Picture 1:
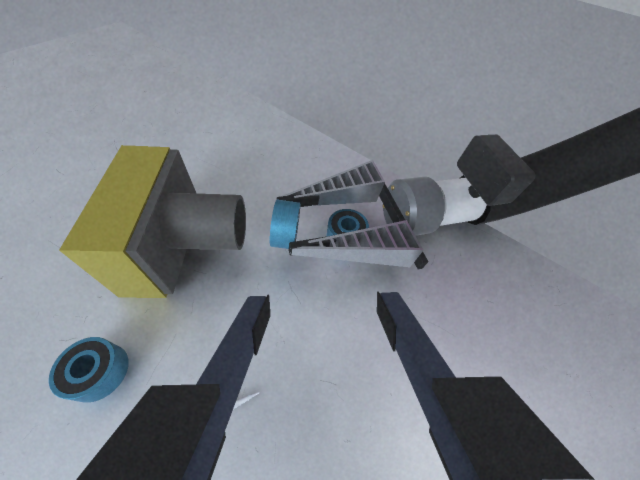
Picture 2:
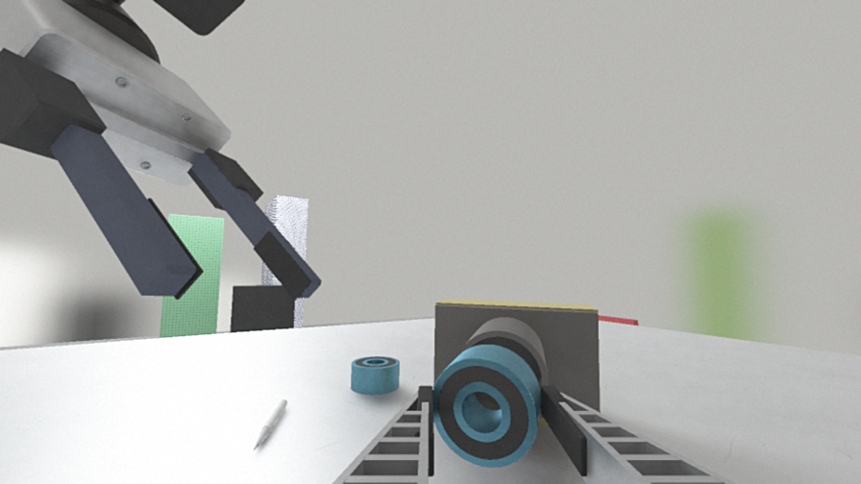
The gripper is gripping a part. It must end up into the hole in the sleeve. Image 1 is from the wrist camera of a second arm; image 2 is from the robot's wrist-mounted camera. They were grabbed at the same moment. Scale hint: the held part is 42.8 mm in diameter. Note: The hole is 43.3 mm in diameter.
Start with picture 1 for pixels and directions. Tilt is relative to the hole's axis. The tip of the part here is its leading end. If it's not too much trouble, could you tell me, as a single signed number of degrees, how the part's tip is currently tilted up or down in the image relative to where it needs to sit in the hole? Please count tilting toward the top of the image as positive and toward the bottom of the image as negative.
+6°
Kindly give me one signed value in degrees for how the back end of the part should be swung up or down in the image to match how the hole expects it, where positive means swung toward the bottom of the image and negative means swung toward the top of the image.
-6°
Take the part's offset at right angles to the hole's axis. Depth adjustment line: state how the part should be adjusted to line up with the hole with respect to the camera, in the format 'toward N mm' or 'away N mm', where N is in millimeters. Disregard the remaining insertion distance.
away 2.5 mm
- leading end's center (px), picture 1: [273, 223]
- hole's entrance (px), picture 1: [240, 222]
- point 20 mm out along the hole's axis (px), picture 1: [262, 223]
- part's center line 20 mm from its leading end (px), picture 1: [296, 226]
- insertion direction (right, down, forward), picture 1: [-1.00, -0.02, -0.05]
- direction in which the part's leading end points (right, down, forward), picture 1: [-0.99, -0.13, -0.05]
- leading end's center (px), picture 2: [491, 392]
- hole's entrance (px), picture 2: [499, 378]
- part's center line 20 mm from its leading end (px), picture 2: [482, 410]
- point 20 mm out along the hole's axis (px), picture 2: [496, 390]
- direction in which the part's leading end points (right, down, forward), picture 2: [0.36, 0.02, 0.93]
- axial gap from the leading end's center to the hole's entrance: 30.3 mm
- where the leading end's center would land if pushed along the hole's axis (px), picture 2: [497, 373]
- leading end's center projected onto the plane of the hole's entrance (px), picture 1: [239, 222]
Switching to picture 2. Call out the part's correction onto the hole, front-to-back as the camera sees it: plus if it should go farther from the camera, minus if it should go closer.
+1.8 mm
